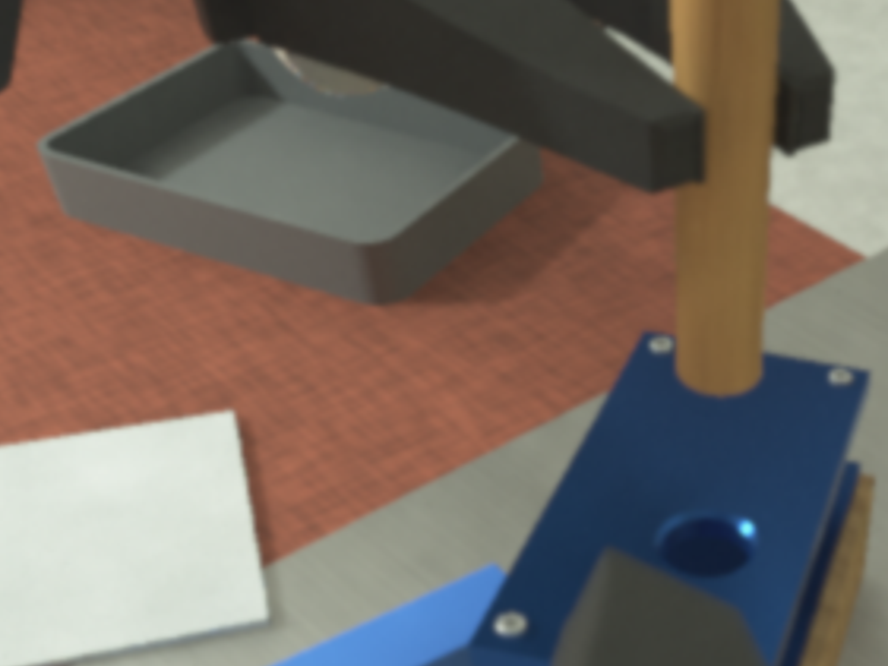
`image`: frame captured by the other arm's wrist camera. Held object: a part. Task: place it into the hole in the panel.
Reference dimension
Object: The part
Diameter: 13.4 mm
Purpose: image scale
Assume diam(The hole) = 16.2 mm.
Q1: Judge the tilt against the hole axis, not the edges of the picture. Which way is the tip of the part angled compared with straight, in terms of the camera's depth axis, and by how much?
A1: Away from the camera, 3°

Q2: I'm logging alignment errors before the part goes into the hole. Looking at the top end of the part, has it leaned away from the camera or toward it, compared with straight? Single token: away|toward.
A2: toward

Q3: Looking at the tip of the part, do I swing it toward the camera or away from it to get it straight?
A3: Toward

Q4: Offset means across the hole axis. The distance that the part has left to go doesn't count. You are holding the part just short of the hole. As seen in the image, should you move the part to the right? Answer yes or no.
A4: No

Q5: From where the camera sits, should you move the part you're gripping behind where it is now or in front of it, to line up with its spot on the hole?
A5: In front

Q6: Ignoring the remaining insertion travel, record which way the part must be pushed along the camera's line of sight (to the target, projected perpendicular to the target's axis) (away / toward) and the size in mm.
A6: Toward, 3 mm
